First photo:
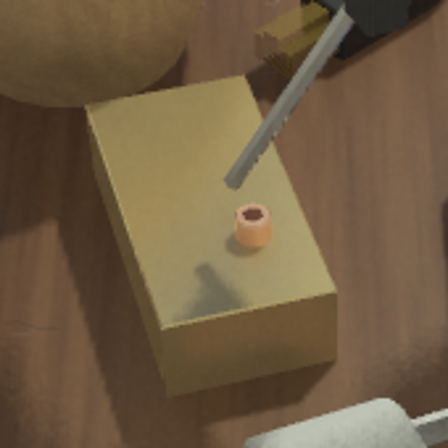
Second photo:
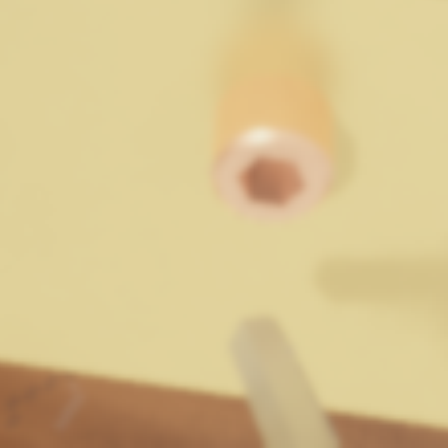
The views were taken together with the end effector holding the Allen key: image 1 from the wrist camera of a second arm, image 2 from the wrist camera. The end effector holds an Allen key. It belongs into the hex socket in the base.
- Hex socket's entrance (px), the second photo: (271,181)
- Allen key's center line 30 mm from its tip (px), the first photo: (319,56)

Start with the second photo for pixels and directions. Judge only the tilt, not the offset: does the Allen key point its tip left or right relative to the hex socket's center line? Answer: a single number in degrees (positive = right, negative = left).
-6

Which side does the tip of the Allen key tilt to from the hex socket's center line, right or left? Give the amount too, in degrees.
Left, 6°

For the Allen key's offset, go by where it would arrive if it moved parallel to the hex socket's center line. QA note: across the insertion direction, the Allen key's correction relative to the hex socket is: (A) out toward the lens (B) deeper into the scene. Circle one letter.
A

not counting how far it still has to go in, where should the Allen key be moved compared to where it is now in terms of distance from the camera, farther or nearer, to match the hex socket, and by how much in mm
nearer, 3.8 mm
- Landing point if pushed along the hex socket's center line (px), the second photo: (262,232)
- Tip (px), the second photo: (257,342)
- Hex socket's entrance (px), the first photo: (253,214)
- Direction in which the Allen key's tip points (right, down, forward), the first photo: [-0.54, 0.63, 0.56]
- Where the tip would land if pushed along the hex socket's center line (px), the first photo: (233,219)

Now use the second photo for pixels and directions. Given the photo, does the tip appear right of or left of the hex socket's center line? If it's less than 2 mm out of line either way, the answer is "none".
none

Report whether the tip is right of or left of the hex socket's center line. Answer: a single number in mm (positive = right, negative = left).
-0.4

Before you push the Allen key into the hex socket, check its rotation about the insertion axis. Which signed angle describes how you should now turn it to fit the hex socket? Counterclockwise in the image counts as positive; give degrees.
-12°

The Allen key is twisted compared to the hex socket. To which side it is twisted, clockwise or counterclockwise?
Counterclockwise
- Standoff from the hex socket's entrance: 8.4 mm
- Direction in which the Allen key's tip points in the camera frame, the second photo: [-0.14, 0.04, 0.99]
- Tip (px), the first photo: (230,184)
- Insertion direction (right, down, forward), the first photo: [-0.01, 0.62, 0.78]
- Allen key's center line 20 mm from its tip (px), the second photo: (299,437)
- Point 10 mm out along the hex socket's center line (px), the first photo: (250,173)

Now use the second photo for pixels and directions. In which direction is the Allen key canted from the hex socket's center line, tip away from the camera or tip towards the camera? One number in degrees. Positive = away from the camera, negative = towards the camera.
+33

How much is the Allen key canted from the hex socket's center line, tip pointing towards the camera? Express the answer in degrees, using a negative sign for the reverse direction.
-33
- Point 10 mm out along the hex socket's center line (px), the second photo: (266,313)

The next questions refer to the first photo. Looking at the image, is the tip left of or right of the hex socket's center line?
Left

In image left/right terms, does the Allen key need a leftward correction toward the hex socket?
No

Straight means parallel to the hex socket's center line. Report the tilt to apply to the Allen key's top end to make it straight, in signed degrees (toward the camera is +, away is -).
+7°

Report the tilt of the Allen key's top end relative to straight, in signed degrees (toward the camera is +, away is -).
-7°
